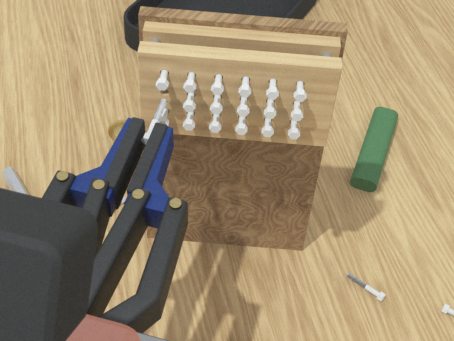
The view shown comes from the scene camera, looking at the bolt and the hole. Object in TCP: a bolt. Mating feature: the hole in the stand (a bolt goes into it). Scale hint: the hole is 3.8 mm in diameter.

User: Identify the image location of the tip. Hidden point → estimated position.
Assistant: (164, 100)

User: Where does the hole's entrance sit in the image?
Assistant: (164, 92)

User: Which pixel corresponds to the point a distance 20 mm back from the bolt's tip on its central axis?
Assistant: (149, 134)

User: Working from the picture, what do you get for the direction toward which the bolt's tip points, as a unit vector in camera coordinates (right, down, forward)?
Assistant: [0.26, -0.77, 0.58]

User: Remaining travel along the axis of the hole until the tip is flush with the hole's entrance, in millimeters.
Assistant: 3.1 mm

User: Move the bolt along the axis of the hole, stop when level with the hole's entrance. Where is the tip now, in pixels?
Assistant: (164, 96)

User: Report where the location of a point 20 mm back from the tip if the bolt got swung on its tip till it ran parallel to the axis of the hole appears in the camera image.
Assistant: (158, 131)

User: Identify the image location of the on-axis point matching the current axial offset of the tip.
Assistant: (163, 96)

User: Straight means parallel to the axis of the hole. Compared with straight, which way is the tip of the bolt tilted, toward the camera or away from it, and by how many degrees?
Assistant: Toward the camera, 9°

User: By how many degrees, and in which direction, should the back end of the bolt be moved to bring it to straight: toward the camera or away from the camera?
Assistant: 9°, toward the camera

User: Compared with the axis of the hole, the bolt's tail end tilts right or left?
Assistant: left

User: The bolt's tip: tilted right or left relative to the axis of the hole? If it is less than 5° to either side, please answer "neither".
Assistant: right

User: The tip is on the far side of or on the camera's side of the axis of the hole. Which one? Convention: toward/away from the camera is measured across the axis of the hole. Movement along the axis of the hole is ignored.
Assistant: far side

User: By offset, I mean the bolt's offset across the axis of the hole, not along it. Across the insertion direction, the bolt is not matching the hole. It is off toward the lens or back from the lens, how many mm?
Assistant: Back from the lens, 2.2 mm.

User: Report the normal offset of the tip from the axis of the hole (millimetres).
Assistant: 2.2 mm
